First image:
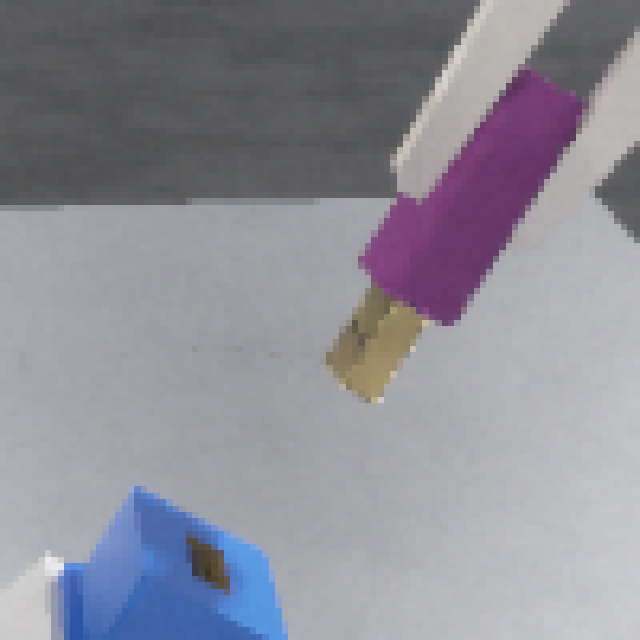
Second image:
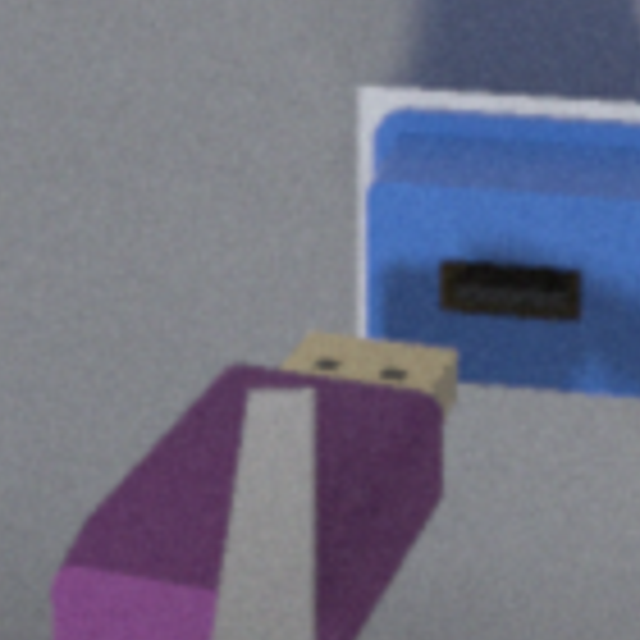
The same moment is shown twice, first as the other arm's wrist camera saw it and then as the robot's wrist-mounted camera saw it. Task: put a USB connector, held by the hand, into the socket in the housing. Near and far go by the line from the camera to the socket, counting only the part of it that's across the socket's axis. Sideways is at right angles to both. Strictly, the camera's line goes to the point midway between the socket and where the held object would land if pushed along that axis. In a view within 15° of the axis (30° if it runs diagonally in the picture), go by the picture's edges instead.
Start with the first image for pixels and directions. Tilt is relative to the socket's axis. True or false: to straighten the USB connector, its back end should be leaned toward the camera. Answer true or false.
true
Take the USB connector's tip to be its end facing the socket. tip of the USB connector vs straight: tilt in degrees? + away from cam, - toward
-7.0°
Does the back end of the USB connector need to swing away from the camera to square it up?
No
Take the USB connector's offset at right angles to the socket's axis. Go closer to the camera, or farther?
Closer.
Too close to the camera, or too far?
Too far.
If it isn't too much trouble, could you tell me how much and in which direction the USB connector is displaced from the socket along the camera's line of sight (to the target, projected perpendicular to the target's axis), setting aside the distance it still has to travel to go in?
7.5 mm away from the camera
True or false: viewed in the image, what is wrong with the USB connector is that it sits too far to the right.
True
